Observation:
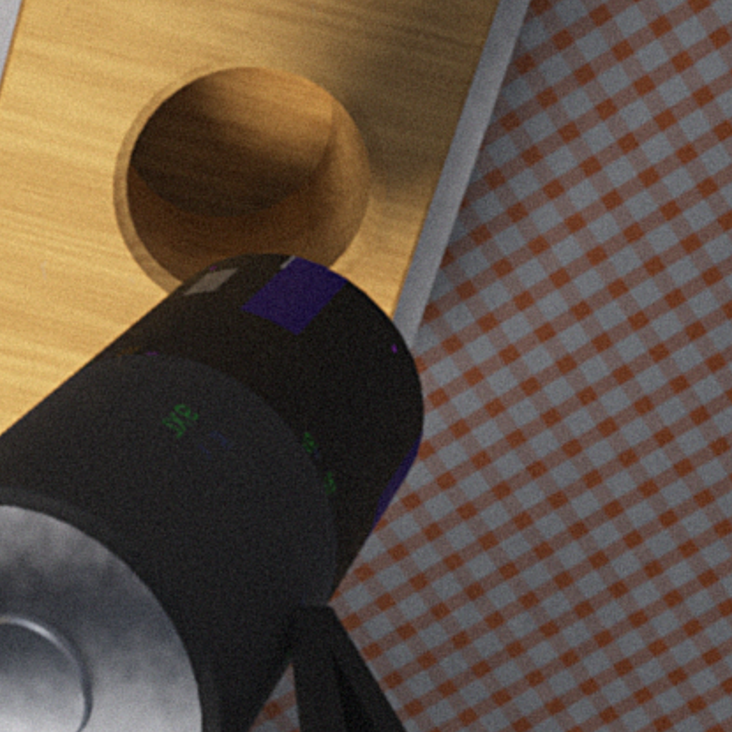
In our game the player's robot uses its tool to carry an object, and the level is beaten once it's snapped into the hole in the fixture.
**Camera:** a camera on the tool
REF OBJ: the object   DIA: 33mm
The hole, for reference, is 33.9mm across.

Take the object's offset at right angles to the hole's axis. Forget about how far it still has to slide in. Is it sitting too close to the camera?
No

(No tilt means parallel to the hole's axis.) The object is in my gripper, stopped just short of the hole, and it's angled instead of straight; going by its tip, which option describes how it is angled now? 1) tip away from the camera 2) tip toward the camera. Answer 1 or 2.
1

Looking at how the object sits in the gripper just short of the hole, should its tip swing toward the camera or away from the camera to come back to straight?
Its tip should swing 9° toward the camera.

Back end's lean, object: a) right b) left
b

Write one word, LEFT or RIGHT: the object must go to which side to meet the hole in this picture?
RIGHT
